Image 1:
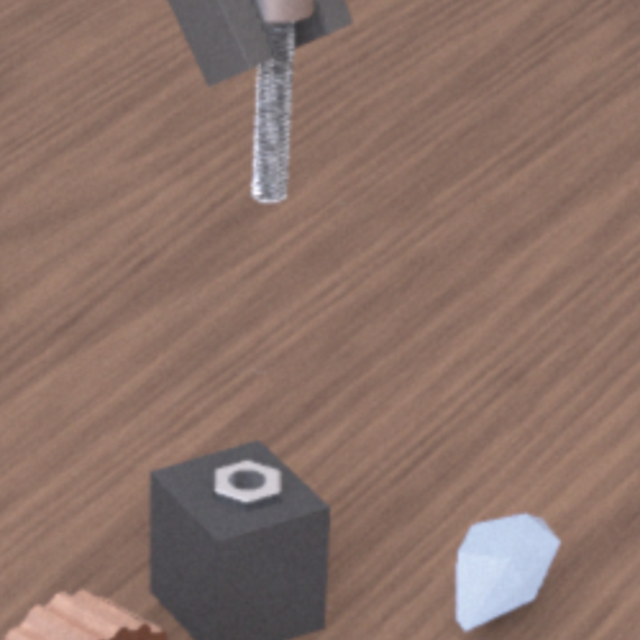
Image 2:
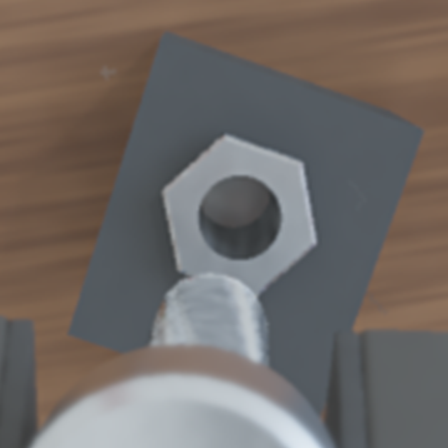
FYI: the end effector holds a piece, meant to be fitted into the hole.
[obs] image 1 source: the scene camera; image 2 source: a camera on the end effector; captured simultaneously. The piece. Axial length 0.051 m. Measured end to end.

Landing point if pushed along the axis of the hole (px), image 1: (261, 474)
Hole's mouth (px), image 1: (247, 479)
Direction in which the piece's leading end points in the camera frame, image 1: [0.01, 0.82, 0.57]
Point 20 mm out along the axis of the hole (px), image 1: (249, 408)
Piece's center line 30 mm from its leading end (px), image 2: (194, 432)
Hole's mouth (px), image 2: (240, 218)
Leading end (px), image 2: (211, 327)
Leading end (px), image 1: (269, 196)
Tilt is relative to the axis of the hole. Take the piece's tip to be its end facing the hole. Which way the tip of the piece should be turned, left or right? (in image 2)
It should be turned to the left.
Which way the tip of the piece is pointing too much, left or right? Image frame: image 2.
It points too much to the right.
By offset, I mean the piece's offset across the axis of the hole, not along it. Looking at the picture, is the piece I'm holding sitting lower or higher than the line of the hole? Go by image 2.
higher
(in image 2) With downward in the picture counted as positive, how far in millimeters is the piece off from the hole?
-0.9 mm
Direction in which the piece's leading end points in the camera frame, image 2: [0.02, -0.31, 0.95]
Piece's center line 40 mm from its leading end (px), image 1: (277, 24)
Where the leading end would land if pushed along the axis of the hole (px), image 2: (203, 209)
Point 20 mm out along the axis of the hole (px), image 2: (245, 241)
